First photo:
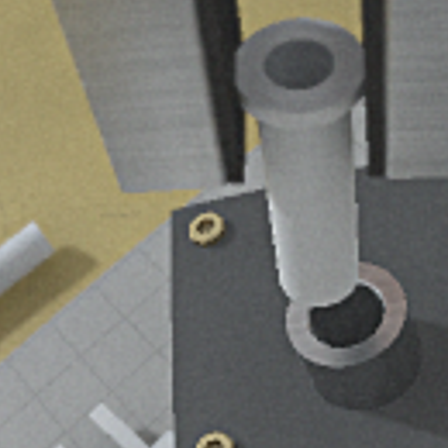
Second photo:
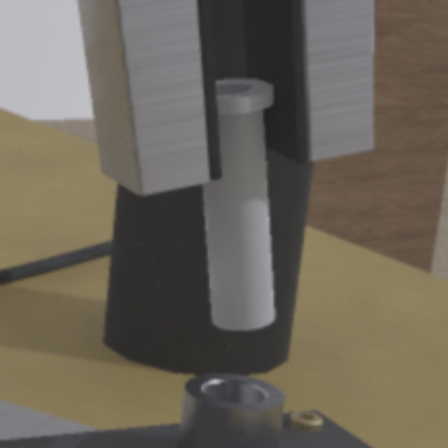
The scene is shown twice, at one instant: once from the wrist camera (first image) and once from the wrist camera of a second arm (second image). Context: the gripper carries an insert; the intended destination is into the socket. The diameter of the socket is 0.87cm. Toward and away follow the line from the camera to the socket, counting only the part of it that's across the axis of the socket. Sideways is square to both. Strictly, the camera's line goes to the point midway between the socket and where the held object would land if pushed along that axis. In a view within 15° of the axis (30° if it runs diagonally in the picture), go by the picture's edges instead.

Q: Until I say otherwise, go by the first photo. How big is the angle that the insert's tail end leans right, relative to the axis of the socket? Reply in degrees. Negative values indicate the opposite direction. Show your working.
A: Leading end at x=319, y=273
30 mm back along its center line: x=300, y=78
If it were straight, that would be at x=235, y=83
The difference has a component of 61.3 px right
At about 11.59 px/mm, that's 61.3 / 11.59 = 5.3 mm
Its tail end leans asin(5.3 / 30) = 10° that way, so its leading end points left
Answer: 10

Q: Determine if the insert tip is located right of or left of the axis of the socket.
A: Left

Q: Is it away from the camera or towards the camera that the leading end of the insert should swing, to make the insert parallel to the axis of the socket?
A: Towards
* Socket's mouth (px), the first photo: x=345, y=313
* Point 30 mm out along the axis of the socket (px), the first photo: x=273, y=144
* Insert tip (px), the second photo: x=243, y=318
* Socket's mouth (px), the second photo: x=234, y=391
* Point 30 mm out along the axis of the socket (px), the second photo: x=261, y=178
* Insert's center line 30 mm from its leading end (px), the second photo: x=229, y=103
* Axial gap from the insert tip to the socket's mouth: 10.1 mm
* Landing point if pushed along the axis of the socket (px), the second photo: x=234, y=388
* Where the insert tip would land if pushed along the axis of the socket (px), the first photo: x=340, y=322
